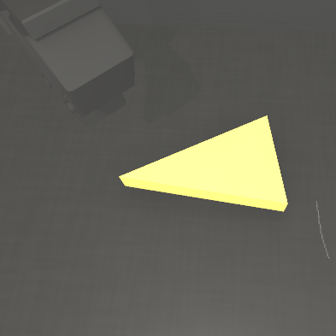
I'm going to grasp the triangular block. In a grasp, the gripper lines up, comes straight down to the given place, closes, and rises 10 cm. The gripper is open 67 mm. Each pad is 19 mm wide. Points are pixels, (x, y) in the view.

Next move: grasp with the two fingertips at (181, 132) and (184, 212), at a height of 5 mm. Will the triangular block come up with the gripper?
Yes.
